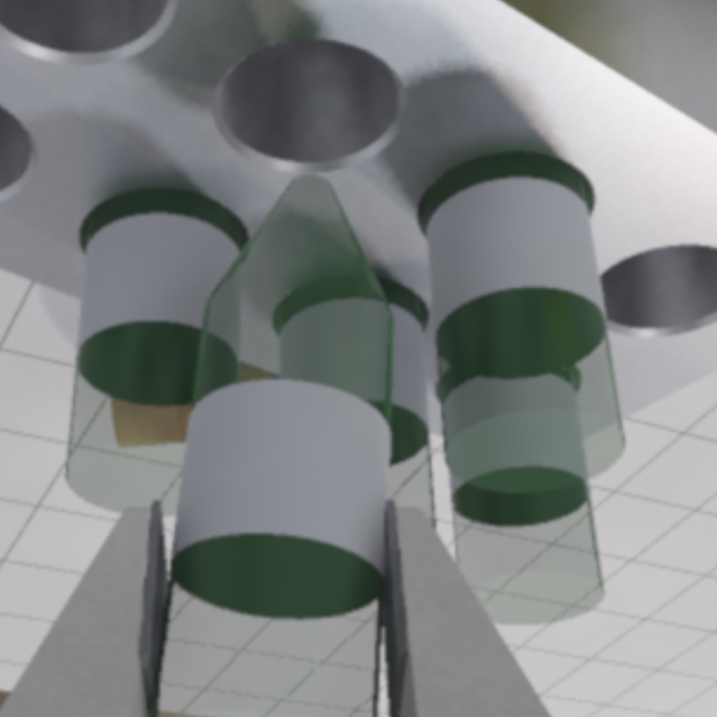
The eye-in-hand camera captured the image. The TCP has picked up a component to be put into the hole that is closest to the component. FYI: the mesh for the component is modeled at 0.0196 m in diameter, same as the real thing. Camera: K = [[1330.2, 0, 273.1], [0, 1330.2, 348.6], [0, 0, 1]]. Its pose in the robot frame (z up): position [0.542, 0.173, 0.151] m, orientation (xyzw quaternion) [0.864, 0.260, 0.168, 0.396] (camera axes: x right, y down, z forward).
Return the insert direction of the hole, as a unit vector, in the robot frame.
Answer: [0.00, 0.14, -0.99]

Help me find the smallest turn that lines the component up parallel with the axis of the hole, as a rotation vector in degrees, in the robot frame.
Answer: [-3, 4, 1]

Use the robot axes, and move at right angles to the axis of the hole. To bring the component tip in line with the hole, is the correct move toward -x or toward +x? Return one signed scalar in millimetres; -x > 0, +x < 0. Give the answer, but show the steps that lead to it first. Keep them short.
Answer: Move to the right ≈ 0.0 mm, along [0.79, 0.61, 0.09]
Move further from the camera ≈ -2.7 mm, along [0.62, -0.78, -0.11]
x: 0.0 × 0.79 + -2.7 × 0.62 = -1.7 mm
Answer: 1.7

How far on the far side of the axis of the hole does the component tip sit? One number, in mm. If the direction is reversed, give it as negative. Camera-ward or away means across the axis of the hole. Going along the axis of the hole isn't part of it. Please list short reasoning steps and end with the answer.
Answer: Tip at [310, 188], hole at [309, 109]
Gap along the axis ≈ 9.1 mm
Pushed straight in, it lands at [309, 126]
Its miss has a component of 16.6 px further from the camera
Scale that way ≈ 6.07 px/mm
Offset = 16.6 / 6.07 = 2.7 mm
Answer: 2.7

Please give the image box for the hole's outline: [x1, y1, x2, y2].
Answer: [220, 44, 399, 168]

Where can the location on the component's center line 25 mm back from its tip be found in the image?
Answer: [293, 382]

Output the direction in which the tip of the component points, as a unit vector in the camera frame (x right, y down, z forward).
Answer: [0.08, -0.84, 0.54]

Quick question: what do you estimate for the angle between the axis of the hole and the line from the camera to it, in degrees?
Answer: 47
